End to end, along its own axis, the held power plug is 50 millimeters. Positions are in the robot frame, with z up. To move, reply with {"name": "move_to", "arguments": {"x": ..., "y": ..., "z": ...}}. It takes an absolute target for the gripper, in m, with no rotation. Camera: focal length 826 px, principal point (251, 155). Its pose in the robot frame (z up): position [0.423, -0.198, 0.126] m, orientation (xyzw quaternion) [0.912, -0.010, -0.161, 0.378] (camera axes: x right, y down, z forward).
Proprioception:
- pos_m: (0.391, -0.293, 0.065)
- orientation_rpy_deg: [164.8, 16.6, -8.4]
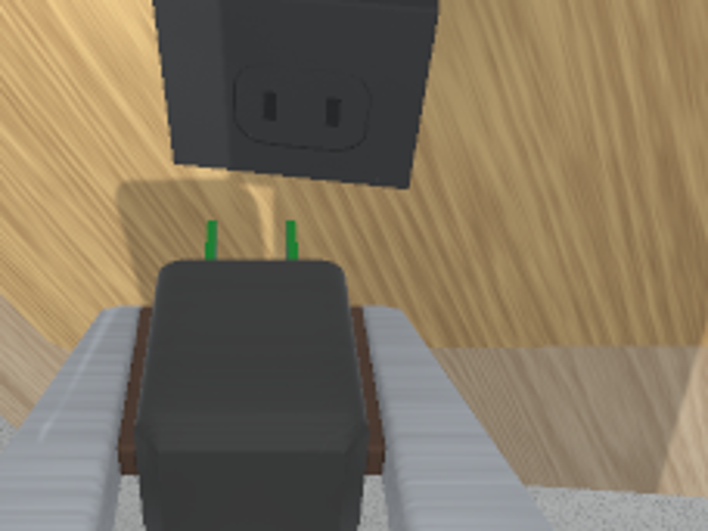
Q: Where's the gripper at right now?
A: (0.391, -0.293, 0.065)
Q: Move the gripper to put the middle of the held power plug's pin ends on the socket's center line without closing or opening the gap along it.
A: {"name": "move_to", "arguments": {"x": 0.394, "y": -0.299, "z": 0.065}}
